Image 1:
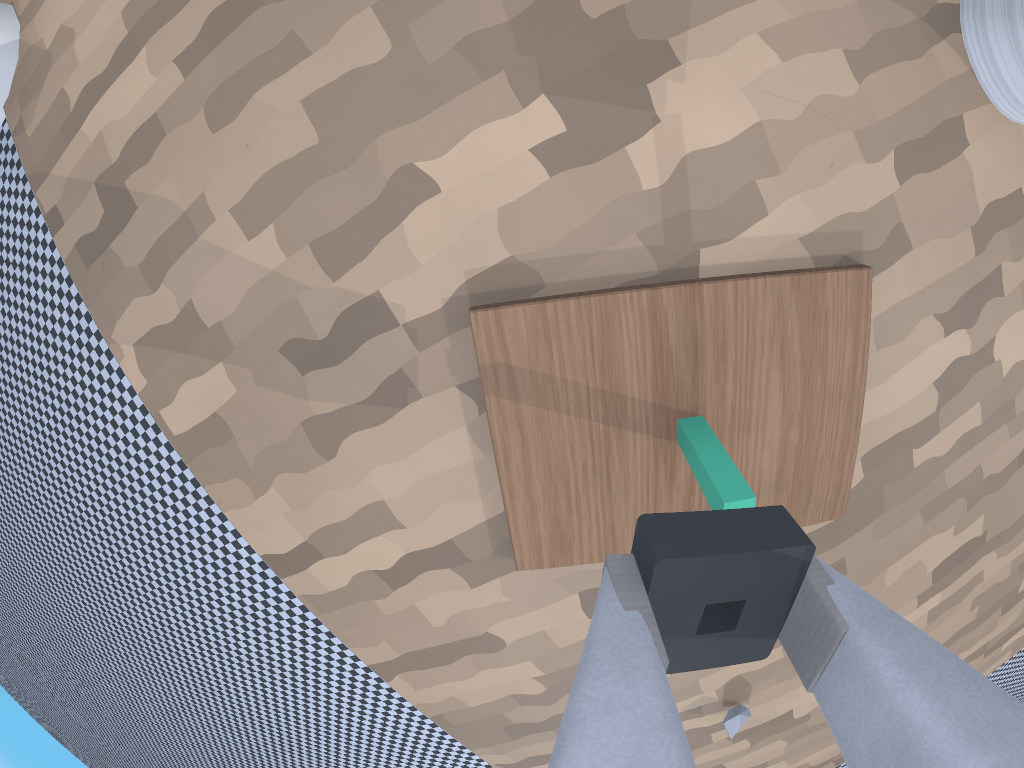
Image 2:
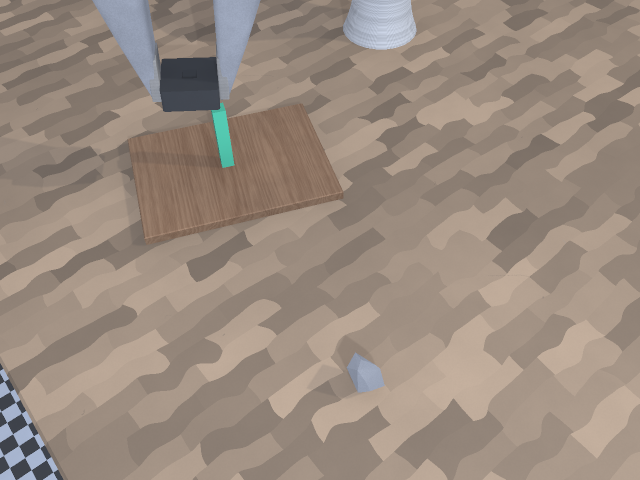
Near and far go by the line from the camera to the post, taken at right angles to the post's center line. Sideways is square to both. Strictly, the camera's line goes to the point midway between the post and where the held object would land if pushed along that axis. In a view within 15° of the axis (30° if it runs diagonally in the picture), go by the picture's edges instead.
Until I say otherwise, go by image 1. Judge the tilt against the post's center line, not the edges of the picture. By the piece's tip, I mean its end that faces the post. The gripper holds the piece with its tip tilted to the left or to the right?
The tip is tilted to the left.
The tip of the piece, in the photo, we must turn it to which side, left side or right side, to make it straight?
right
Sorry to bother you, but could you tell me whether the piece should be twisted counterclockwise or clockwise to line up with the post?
Counterclockwise
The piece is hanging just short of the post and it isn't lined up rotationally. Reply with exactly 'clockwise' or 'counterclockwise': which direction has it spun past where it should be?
clockwise
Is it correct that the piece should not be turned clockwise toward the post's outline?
Yes
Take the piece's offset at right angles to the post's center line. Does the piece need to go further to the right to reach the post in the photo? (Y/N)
Y
